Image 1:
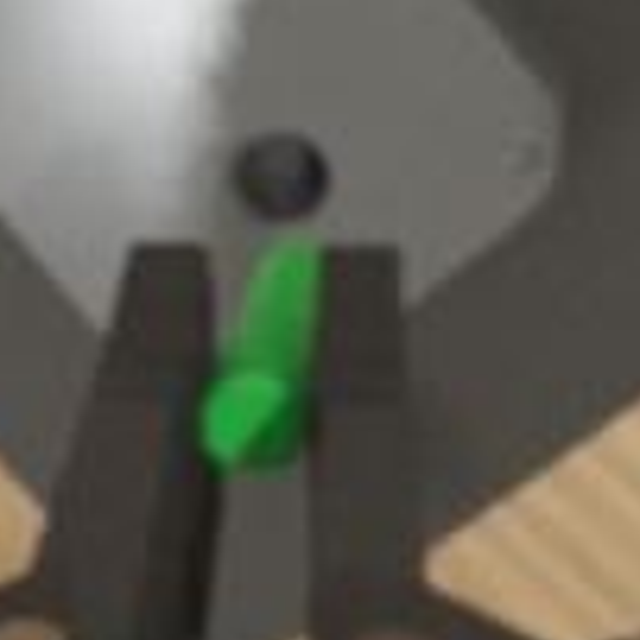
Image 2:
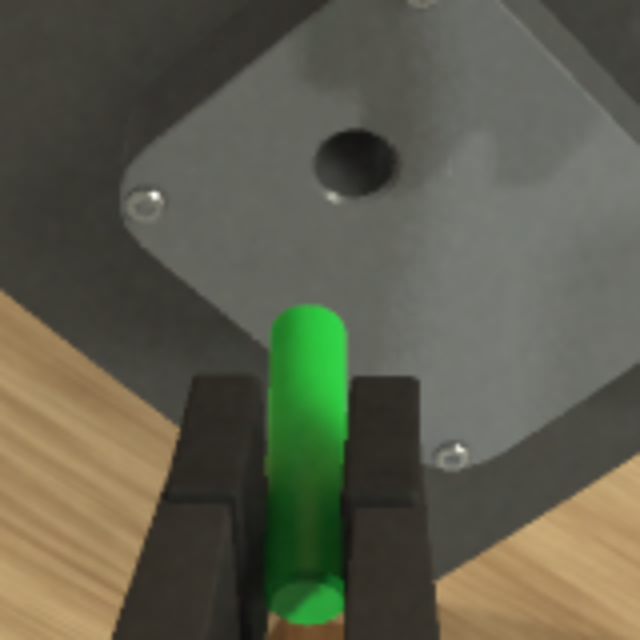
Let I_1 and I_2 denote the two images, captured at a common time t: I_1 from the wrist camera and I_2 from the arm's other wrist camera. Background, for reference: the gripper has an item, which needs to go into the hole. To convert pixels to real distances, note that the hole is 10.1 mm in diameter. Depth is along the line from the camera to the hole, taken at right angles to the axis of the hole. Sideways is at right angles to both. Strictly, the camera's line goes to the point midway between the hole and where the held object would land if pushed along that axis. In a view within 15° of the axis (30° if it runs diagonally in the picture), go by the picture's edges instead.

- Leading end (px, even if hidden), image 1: [304, 279]
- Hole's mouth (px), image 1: [282, 179]
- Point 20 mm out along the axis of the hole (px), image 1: [250, 236]
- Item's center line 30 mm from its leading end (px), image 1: [264, 393]
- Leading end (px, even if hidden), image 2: [308, 327]
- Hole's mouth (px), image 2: [354, 167]
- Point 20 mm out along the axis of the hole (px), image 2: [364, 266]
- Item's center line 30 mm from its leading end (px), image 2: [307, 540]
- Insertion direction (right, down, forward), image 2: [-0.11, -0.45, 0.89]
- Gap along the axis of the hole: 30.7 mm
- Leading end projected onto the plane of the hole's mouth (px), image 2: [300, 167]
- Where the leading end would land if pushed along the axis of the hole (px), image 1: [344, 185]

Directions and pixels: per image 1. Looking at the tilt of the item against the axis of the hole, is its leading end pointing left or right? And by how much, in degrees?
Left, 1 deg

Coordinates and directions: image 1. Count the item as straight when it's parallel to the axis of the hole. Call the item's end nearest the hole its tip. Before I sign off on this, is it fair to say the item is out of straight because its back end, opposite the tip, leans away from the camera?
No

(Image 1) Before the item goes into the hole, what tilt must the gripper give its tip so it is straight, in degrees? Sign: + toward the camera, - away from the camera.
+3°

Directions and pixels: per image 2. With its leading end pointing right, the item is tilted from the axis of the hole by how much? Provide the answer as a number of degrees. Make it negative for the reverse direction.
2
